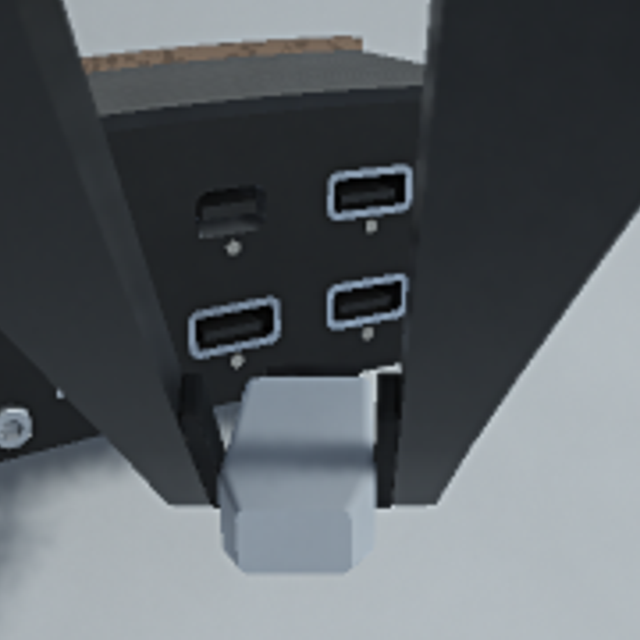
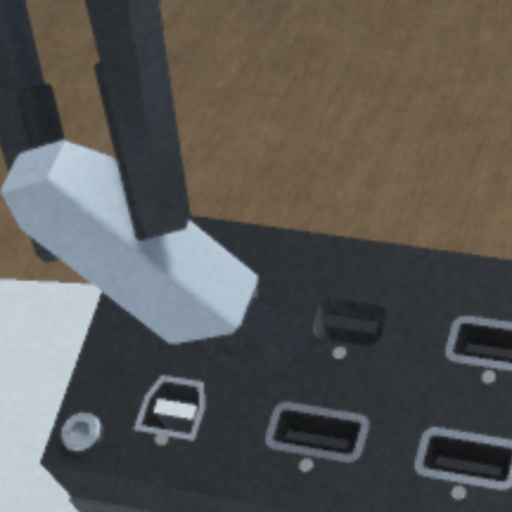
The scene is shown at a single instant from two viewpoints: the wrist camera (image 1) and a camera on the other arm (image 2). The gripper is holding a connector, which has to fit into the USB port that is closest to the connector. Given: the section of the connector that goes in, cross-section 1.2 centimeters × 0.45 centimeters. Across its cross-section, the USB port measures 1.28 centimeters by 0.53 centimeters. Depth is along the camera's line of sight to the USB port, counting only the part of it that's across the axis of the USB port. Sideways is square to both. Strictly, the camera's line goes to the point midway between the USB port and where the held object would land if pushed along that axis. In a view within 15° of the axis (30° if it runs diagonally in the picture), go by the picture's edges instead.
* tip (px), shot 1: (312, 380)
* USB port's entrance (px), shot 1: (235, 327)
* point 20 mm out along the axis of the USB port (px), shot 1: (298, 374)
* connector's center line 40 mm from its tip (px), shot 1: (297, 512)
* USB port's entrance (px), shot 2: (317, 431)
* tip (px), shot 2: (274, 358)
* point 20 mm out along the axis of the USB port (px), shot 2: (280, 375)
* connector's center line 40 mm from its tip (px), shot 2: (67, 194)
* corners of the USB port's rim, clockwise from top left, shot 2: (281, 408), (362, 422), (352, 455), (271, 441)
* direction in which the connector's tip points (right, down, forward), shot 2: [0.66, 0.60, 0.45]
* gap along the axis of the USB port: 24.0 mm
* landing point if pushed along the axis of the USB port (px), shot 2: (318, 427)
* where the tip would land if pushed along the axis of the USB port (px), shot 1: (234, 323)
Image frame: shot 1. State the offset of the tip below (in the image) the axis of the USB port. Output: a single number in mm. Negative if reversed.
-0.5
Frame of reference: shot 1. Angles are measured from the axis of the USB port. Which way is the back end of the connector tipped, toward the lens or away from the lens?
Toward the lens
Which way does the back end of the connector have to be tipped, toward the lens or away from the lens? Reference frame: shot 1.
Away from the lens
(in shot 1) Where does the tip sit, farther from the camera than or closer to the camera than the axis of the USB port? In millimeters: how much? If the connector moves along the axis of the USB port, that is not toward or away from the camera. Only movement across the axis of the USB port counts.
closer, 0.5 mm
